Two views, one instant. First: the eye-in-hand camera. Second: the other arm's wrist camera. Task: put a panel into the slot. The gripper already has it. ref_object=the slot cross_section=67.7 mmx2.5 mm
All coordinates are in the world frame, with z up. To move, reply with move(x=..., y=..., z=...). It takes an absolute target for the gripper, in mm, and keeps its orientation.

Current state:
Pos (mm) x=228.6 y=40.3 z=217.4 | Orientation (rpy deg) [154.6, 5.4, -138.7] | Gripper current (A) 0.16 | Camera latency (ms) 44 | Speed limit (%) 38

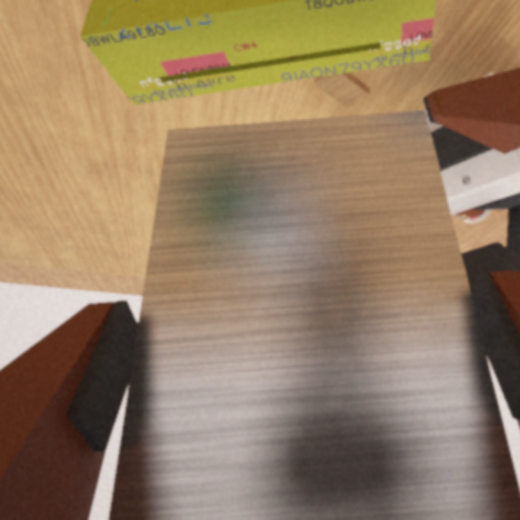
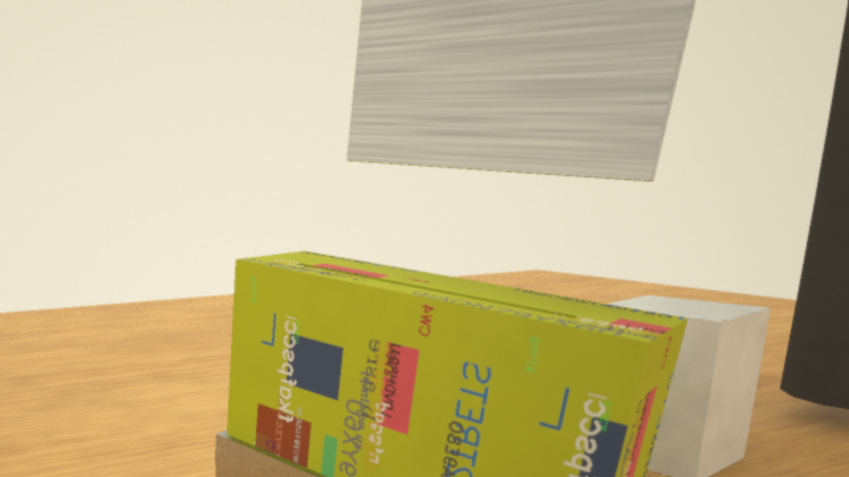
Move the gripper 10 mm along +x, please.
move(x=238.6, y=40.3, z=217.4)
